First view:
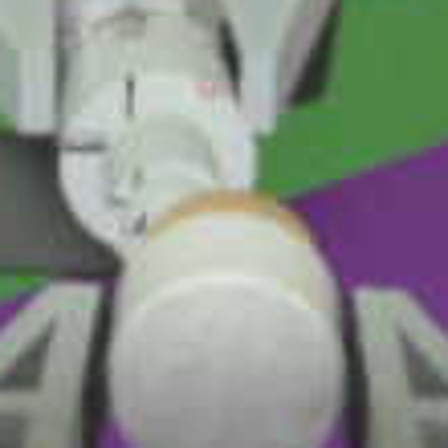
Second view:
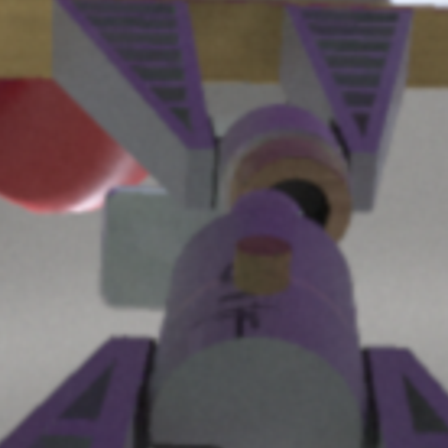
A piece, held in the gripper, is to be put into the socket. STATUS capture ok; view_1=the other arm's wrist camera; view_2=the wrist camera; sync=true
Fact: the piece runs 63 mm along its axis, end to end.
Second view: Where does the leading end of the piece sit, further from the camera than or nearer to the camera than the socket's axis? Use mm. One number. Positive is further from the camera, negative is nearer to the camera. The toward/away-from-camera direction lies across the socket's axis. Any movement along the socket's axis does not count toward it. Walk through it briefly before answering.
Tip at (264, 223), socket at (294, 212)
Gap along the axis ≈ 8.7 mm
Pushed straight in, it lands at (258, 203)
Its miss has a component of 19.6 px nearer to the camera
Scale that way ≈ 5.73 px/mm
Offset = 19.6 / 5.73 = 3.4 mm
So: -3.4
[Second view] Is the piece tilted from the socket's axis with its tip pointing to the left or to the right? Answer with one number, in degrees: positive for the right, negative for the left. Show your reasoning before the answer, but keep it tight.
Tip at (264, 223)
50 mm back along its center line: (258, 377)
If it were straight, that would be at (310, 385)
The difference has a component of 46.8 px to the left
At about 8.56 px/mm, that's 46.8 / 8.56 = 5.5 mm
Its tail end leans asin(5.5 / 50) = 6° that way, so its tip points to the right
So: +6
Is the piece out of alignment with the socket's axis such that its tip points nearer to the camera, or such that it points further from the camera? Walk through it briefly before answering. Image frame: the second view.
Tip at (264, 223)
50 mm back along its center line: (258, 377)
If it were straight, that would be at (310, 385)
The difference has a component of 21.5 px nearer to the camera
At about 7.47 px/mm, that's 21.5 / 7.47 = 2.9 mm
Its tail end leans asin(2.9 / 50) = 3° that way, so its tip points further from the camera
So: Further
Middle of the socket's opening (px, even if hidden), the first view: (227, 271)
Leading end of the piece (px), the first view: (175, 248)
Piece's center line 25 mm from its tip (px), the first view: (159, 168)
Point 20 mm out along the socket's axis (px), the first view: (229, 197)
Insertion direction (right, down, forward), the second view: [-0.11, -0.36, 0.93]
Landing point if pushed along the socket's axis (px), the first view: (172, 283)
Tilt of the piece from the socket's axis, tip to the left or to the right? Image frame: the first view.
Right
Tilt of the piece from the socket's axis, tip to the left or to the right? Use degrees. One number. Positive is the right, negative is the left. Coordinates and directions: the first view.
+7
